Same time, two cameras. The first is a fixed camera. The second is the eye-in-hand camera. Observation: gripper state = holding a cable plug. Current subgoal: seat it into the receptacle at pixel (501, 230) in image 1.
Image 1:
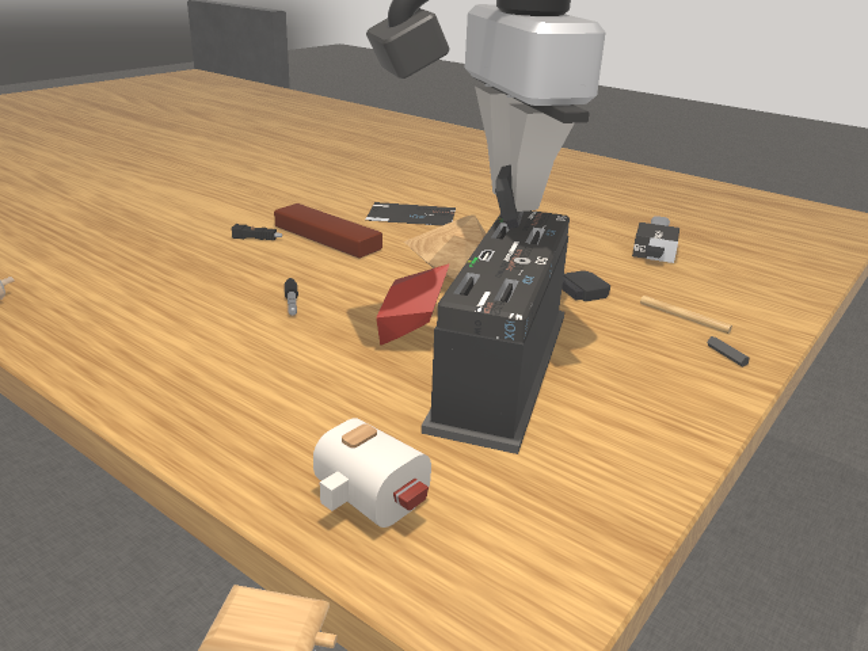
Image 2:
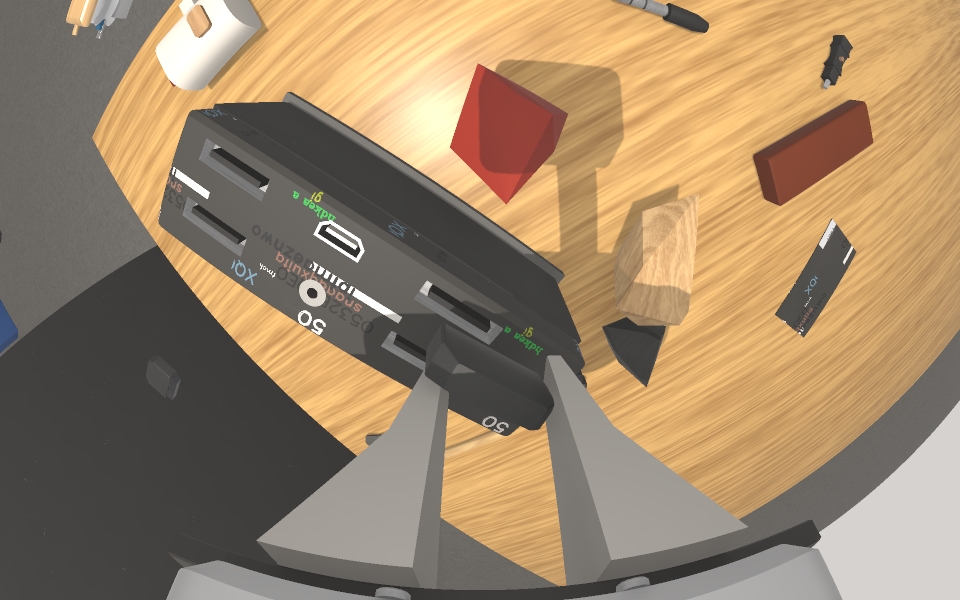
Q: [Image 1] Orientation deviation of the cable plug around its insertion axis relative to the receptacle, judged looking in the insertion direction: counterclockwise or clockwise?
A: counterclockwise
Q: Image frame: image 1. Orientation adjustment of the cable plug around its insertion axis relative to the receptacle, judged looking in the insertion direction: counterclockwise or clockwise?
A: clockwise
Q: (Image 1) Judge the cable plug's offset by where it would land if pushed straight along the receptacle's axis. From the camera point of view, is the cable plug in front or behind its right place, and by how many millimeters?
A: Behind, 12 mm
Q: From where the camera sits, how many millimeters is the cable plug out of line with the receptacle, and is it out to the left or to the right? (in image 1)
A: 9 mm, to the right
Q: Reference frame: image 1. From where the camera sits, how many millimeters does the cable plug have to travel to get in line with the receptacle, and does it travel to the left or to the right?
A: 9 mm, to the left
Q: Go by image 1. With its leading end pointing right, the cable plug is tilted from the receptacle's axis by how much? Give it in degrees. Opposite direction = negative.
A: 18
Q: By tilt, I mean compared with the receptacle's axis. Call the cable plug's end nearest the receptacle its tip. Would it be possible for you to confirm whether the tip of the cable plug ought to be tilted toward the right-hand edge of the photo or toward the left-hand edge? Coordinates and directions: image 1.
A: It ought to be tilted toward the left-hand edge.
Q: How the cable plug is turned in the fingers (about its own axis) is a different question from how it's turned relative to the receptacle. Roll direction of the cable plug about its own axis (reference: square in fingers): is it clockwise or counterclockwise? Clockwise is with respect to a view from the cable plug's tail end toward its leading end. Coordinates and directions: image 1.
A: clockwise
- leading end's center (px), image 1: (516, 219)
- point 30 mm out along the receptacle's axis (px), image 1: (505, 186)
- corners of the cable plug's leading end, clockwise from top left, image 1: (513, 212), (524, 210), (518, 227), (508, 229)
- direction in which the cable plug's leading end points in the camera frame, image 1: [0.28, 0.85, 0.45]
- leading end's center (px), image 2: (481, 355)
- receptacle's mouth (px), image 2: (459, 314)
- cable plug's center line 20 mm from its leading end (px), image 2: (489, 378)
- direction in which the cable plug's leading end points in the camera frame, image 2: [-0.11, -0.17, 0.98]
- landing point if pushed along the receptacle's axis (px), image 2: (481, 348)
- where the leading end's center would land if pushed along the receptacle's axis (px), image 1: (515, 225)
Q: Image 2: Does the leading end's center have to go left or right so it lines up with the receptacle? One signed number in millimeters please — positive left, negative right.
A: 8
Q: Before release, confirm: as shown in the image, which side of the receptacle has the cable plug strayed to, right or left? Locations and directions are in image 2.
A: Right
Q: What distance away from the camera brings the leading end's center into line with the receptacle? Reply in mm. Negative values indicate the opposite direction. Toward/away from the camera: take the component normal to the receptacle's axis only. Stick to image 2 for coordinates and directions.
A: -13
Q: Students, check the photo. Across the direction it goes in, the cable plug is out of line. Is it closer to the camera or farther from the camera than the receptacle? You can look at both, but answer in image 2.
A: Farther
